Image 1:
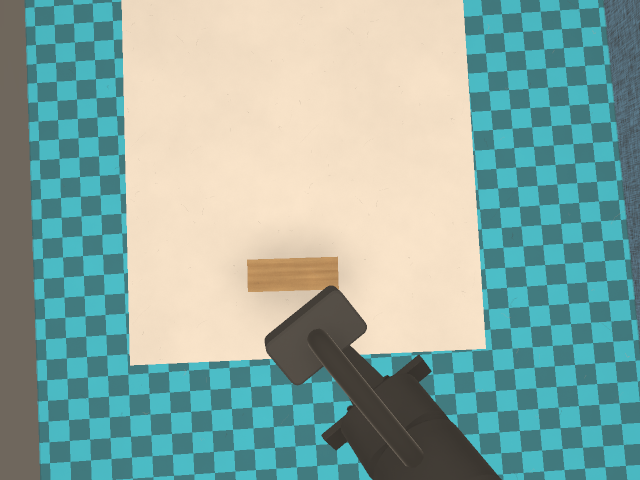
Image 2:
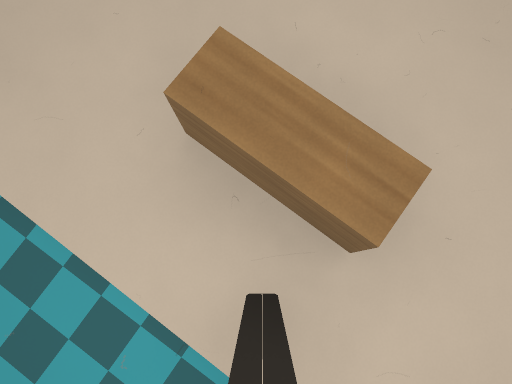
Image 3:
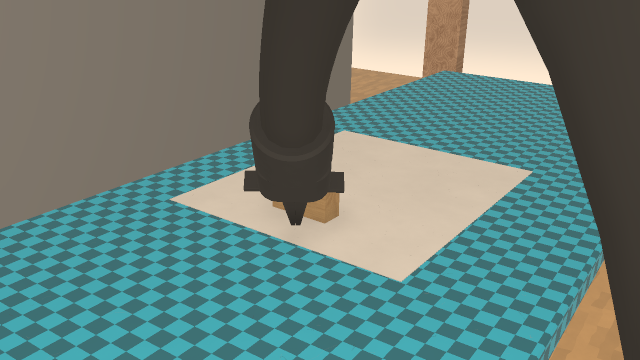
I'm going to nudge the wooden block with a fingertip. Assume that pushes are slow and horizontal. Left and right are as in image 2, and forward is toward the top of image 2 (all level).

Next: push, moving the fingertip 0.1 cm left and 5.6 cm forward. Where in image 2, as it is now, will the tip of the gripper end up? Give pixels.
(258, 137)

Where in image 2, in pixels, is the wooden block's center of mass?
(289, 148)

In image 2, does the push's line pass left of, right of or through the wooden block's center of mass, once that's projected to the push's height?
Left of it

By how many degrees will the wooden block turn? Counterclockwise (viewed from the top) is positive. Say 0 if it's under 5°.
-21

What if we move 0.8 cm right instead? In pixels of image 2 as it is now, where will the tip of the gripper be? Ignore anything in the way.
(285, 300)
